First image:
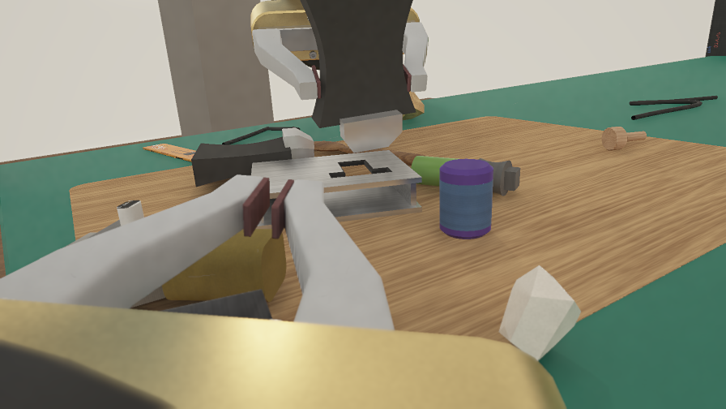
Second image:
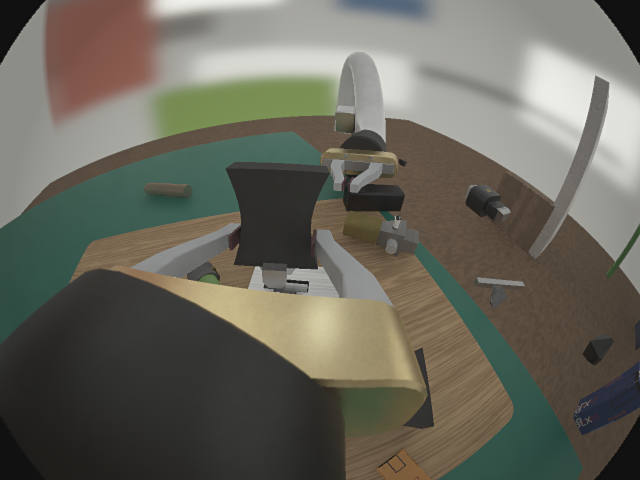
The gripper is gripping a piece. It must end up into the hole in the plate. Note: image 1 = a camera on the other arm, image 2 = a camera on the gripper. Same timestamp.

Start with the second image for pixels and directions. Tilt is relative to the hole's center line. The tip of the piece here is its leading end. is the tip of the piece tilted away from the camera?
no
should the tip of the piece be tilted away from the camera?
yes
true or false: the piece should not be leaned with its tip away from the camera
false
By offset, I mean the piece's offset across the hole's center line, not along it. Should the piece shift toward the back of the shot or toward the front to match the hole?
Toward the front
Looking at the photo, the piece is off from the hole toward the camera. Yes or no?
No
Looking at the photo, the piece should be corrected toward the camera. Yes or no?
Yes
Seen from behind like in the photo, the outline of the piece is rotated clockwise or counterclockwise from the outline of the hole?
counterclockwise
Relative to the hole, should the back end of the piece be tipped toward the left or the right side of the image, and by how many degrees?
Toward the left side, 5.2 degrees
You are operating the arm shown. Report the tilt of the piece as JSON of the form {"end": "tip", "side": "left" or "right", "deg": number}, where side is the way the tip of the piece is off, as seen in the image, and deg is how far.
{"end": "tip", "side": "left", "deg": 5.2}
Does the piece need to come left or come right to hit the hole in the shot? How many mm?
Right, 3 mm
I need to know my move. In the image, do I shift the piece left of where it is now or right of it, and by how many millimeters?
Right of it, 3 mm
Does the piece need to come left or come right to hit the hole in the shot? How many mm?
Right, 3 mm
